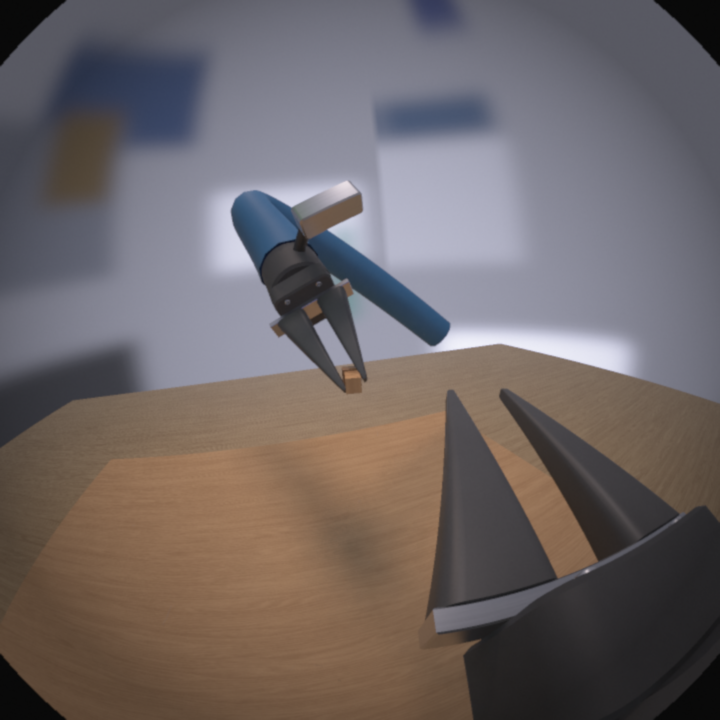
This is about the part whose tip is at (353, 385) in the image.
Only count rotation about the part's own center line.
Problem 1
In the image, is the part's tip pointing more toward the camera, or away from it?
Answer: toward
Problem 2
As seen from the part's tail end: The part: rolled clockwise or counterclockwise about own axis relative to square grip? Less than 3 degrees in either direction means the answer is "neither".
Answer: counterclockwise
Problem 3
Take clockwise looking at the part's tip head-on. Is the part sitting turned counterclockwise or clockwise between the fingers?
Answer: clockwise
